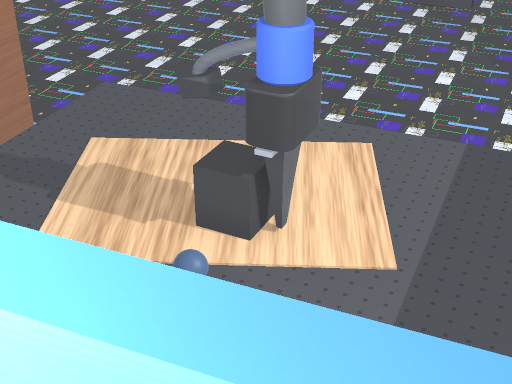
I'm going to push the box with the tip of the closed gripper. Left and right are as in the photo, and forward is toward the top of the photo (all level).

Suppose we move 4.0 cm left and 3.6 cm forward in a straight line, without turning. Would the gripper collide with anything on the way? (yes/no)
yes
